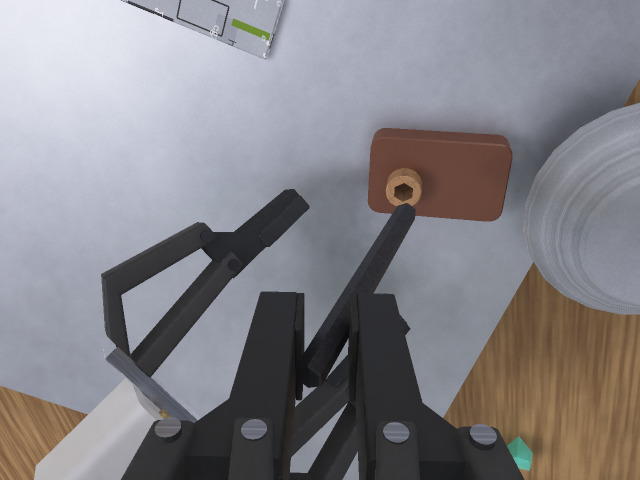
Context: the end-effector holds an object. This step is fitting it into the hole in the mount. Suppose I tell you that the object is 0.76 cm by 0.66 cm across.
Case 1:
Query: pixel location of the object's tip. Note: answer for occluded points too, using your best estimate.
[406, 211]
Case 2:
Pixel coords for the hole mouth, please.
[403, 192]
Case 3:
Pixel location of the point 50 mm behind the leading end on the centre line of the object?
[357, 293]
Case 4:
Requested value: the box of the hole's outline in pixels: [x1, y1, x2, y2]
[394, 183, 412, 201]
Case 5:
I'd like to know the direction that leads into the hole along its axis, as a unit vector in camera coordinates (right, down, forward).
[0.17, -0.50, 0.85]
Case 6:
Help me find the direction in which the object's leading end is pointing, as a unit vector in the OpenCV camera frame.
[0.39, -0.49, 0.78]
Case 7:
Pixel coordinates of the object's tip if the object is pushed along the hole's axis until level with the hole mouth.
[409, 172]
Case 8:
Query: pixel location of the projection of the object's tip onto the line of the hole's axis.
[399, 233]
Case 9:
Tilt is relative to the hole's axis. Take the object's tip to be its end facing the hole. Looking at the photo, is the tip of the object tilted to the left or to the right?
To the right.
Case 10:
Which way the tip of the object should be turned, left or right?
It should be turned to the left.
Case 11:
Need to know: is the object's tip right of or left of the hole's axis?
right
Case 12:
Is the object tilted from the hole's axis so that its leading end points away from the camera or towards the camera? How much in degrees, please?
towards, 2°
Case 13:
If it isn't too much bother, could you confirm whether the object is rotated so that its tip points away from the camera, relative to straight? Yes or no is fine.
No
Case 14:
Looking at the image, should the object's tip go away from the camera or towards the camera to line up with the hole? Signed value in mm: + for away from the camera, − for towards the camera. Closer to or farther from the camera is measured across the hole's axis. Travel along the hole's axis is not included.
9
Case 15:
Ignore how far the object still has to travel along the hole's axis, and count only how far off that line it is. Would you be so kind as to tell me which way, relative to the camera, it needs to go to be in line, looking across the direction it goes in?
Away from the camera
